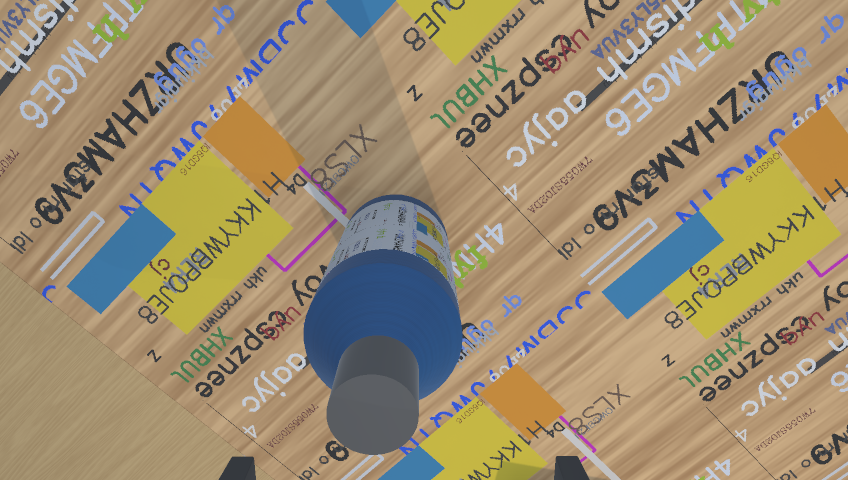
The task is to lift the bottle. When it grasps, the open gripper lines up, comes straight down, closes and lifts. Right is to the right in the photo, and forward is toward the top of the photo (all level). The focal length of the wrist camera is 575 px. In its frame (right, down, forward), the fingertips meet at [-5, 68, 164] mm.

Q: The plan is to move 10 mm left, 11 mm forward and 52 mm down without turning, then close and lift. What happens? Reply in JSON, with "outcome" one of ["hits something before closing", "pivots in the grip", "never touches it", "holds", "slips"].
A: {"outcome": "holds"}

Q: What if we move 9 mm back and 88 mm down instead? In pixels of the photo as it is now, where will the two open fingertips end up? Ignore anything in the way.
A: [312, 357] and [507, 357]

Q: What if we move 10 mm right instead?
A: [290, 479] and [587, 478]

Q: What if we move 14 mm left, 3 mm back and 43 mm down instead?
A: [250, 402] and [487, 402]

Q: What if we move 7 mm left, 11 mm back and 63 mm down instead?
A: [284, 393] and [498, 393]

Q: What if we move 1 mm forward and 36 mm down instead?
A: [284, 404] and [530, 404]

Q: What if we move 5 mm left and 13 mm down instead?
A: [250, 451] and [528, 451]

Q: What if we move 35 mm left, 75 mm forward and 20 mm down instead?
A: [127, 206] and [430, 206]
